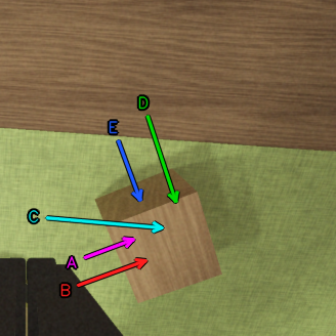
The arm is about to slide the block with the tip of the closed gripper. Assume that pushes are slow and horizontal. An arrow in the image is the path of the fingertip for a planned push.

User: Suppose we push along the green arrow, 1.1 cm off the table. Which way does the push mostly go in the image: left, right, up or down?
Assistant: down

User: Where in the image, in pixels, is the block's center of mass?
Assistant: (155, 234)

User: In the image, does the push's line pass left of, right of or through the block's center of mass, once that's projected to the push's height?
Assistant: Right of it

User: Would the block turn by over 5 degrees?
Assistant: Yes.
